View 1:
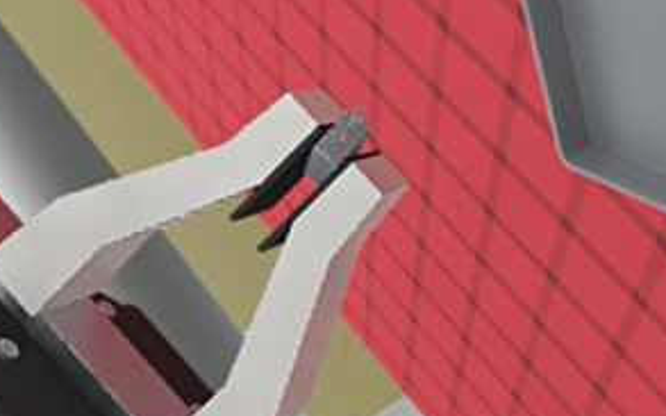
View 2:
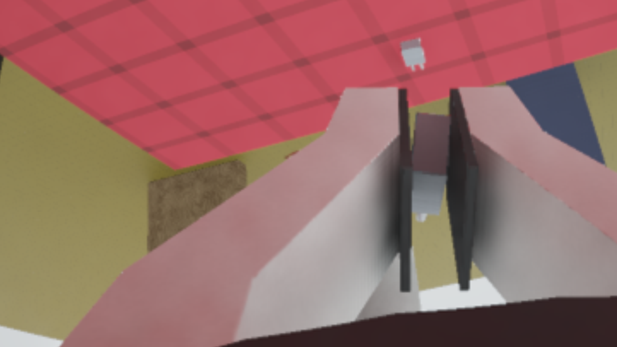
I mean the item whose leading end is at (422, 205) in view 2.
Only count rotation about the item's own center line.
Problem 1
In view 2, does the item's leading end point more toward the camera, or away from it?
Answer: Away

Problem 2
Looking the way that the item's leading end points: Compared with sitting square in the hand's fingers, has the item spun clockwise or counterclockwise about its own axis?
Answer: Clockwise
